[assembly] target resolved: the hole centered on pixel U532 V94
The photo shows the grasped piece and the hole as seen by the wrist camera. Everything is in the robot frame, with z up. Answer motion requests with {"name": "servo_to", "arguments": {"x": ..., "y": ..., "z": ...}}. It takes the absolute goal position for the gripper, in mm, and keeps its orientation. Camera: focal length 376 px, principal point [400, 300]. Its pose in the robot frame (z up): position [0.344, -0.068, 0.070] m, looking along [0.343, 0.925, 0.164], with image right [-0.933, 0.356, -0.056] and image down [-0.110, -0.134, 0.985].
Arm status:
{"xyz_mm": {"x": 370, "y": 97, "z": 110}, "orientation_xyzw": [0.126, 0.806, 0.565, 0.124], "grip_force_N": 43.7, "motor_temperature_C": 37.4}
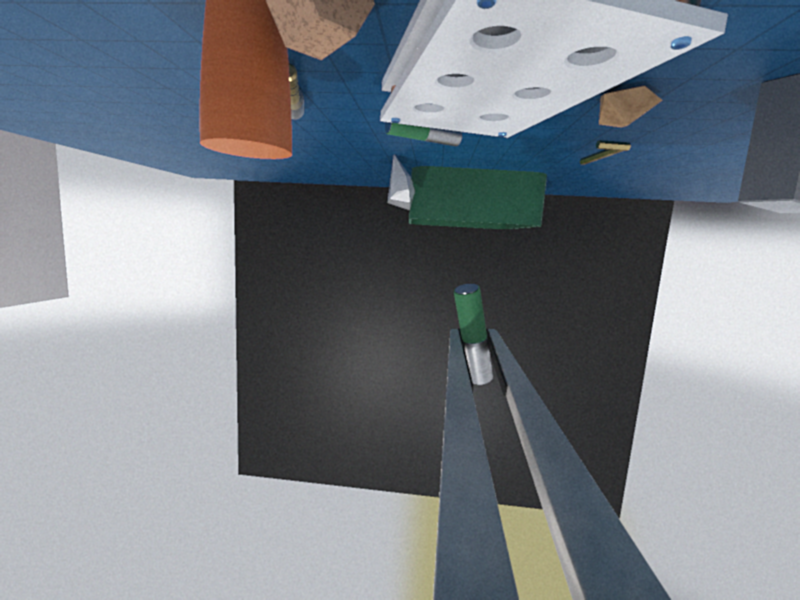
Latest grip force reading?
43.7 N

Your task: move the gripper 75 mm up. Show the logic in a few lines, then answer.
Now at {"x": 370, "y": 97, "z": 110}
Move by {"x": 0, "y": 0, "z": 75}
x: 370 + 0 = 370
y: 97 + 0 = 97
z: 110 + 75 = 185
Answer: {"name": "servo_to", "arguments": {"x": 370, "y": 97, "z": 185}}

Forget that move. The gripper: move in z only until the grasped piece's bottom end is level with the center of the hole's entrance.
{"name": "servo_to", "arguments": {"x": 370, "y": 97, "z": 42}}
